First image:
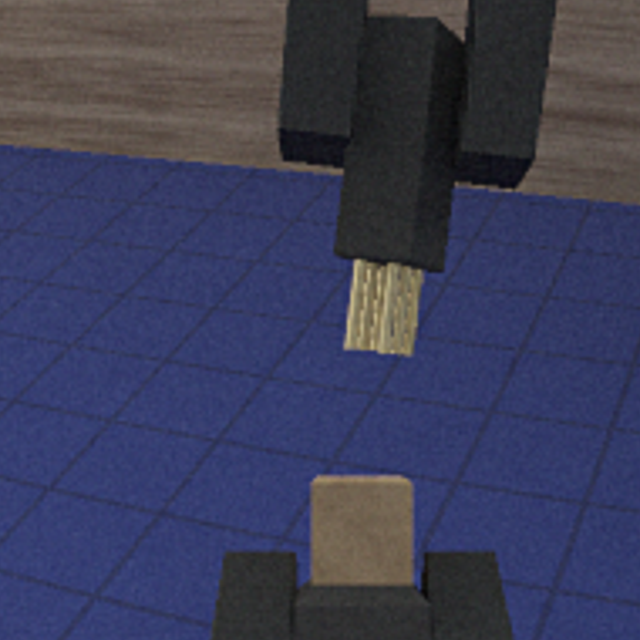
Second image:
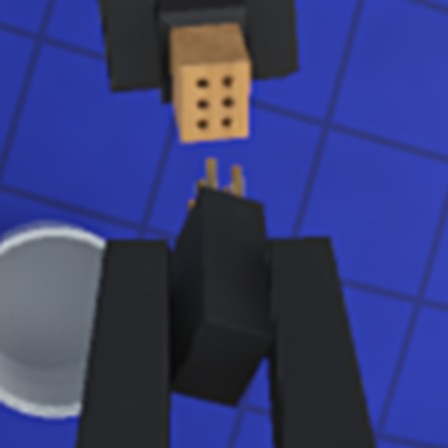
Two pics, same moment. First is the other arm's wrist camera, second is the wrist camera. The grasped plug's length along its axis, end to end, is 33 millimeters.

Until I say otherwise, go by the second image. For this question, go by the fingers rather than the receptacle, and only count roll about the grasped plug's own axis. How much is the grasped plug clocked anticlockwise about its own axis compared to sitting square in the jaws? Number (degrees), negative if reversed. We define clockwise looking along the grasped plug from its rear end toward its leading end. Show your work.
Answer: Across its leading end, its midline runs from (197, 182) to (229, 192)
Square in the fingers, that would run from (196, 187) to (231, 187)
So it's rolled about 21° clockwise
So: -21

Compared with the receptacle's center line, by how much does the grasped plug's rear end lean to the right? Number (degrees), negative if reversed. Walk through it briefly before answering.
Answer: Leading end at (213, 187)
30 mm back along its center line: (220, 345)
If it were straight, that would be at (253, 362)
The difference has a component of 28.1 px to the left
At about 9.24 px/mm, that's 28.1 / 9.24 = 3.0 mm
Its rear end leans asin(3.0 / 30) = 6° that way, so its leading end points to the right
So: -6

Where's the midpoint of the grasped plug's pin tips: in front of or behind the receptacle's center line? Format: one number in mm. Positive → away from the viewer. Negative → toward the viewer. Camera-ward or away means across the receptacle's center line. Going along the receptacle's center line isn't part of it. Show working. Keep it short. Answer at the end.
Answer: The second image: leading end at (213, 187), receptacle at (215, 104)
The first image: leading end at (379, 351), receptacle at (360, 478)
Let g be the gap along the axis, d the offset away from the second image's camera, and s the offset to the right in the second image
s ≈ -2.7 mm
In the second image it looks 10.4 mm out along the axis: 0.61 g + 0.79 d + 0.01 s = 10.4
In the first image it looks 12.8 mm out along the axis: 1.0 g + 0.02 d = 12.8
Solving: g = 12.7 mm, d = 3.4 mm
So: 3.4

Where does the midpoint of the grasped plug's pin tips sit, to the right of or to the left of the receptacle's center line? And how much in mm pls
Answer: left, 2.7 mm

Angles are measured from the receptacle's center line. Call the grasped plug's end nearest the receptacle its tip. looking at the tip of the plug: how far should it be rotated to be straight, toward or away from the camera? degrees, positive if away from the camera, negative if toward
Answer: -7°

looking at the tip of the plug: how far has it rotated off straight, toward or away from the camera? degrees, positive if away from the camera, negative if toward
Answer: +7°

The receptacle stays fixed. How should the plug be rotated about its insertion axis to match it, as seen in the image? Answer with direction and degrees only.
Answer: counterclockwise 21 degrees

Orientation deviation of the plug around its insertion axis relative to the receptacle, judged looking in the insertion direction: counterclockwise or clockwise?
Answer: clockwise
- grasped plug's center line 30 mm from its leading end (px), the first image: (414, 61)
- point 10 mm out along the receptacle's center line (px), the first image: (360, 376)
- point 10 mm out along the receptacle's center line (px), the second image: (226, 150)
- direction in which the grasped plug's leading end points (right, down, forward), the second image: [0.01, -0.41, 0.91]
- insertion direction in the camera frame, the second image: [-0.12, -0.50, 0.86]
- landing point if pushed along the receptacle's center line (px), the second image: (200, 127)
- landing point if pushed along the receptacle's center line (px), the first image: (379, 477)

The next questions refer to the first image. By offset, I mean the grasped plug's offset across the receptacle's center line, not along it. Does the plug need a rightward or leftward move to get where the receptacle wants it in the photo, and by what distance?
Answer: Leftward, 1.9 mm

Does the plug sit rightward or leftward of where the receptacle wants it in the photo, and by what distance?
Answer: Rightward, 1.9 mm

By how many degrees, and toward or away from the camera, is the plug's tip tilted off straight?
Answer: 6 degrees, away from the camera.

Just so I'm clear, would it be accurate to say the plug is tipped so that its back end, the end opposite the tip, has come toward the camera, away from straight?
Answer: Yes
